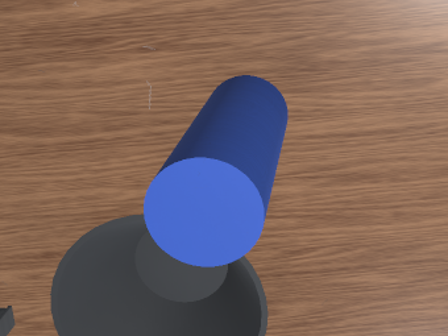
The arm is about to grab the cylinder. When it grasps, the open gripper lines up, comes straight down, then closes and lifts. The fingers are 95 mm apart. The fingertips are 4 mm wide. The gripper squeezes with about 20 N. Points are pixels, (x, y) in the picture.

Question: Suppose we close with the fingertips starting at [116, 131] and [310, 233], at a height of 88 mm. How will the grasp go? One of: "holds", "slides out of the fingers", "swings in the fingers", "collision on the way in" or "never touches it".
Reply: holds
